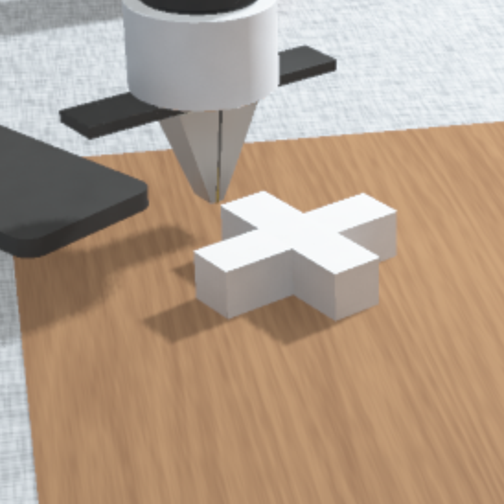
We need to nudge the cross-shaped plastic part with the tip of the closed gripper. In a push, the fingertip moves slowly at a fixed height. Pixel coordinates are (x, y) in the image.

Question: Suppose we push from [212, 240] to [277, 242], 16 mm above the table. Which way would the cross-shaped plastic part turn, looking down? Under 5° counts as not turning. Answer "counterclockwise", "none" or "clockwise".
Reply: none
